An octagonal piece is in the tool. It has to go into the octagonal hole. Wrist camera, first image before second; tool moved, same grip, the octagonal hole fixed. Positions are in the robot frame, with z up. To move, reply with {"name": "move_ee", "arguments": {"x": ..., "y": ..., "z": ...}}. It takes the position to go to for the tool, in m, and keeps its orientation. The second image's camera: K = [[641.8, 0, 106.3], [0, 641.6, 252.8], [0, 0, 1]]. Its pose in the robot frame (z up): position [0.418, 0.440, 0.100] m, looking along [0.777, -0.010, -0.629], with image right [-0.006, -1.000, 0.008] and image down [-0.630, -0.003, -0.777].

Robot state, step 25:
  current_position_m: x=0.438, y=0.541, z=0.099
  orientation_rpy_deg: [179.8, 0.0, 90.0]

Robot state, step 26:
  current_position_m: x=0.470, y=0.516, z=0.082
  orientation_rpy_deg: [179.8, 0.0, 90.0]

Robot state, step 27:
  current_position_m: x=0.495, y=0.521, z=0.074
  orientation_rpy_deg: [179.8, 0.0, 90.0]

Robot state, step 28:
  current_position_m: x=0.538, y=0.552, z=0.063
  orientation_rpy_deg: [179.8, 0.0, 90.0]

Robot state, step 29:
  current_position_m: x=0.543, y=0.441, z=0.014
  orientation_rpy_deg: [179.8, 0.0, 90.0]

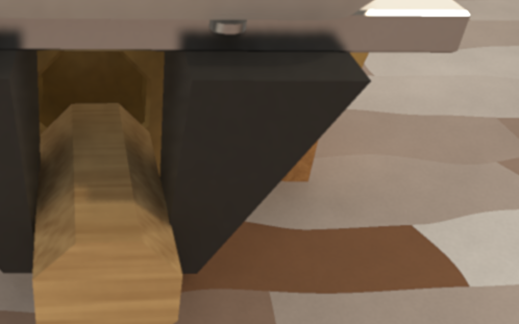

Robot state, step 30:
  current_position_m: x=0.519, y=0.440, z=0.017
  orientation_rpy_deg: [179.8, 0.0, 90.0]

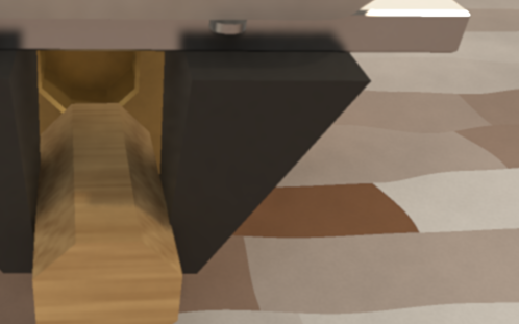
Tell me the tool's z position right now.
0.017
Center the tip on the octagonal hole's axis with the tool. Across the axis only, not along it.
{"name": "move_ee", "arguments": {"x": 0.519, "y": 0.442, "z": 0.022}}
